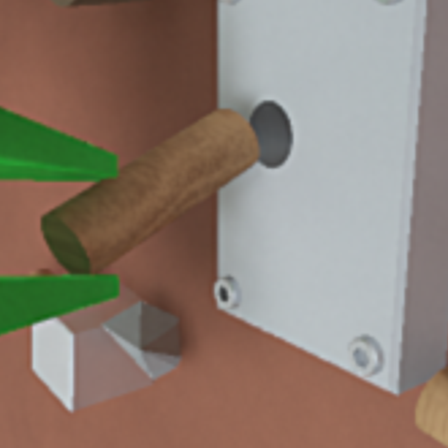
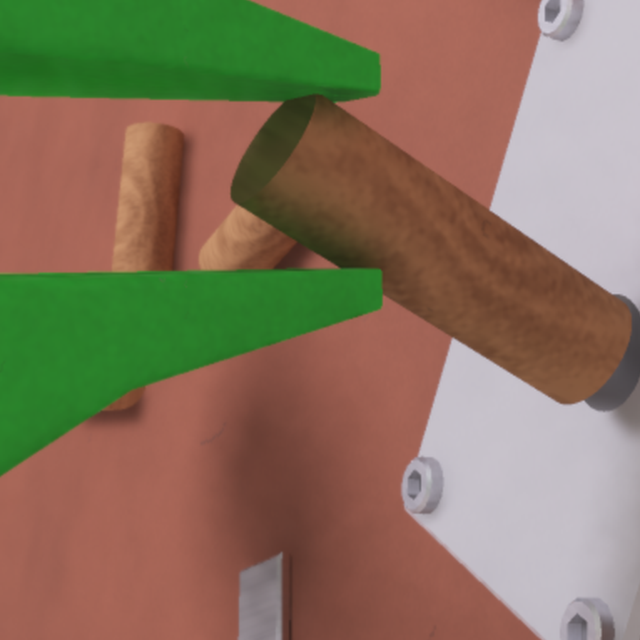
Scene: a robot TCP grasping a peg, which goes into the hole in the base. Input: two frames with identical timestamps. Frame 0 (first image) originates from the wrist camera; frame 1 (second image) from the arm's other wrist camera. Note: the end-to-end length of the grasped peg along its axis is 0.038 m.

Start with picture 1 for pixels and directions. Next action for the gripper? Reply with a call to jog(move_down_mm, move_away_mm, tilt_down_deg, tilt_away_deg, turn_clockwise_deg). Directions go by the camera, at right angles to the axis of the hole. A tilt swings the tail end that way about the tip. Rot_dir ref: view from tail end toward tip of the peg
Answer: jog(0.1, -3.8, -20, 2, 0)
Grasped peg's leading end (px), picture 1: (234, 138)
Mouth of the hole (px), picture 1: (269, 134)
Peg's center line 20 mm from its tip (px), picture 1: (152, 191)
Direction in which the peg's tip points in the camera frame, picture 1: [0.66, -0.51, 0.56]
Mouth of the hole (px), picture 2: (608, 352)
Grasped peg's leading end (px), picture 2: (588, 350)
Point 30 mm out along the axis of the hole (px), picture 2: (348, 312)
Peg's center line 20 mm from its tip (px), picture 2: (434, 250)
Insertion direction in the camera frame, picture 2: [0.79, 0.19, 0.59]
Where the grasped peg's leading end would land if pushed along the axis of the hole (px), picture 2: (630, 357)
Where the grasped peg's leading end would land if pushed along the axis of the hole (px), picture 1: (256, 136)
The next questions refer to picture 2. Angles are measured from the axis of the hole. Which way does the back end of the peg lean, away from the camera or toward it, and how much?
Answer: Away from the camera, 2 degrees.
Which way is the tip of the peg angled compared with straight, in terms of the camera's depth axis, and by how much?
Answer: Toward the camera, 2°
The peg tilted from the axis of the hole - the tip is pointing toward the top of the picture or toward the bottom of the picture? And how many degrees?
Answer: 21 degrees down
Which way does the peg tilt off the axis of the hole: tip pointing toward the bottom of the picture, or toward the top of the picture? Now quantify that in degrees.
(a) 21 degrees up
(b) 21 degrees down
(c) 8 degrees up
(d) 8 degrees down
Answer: b
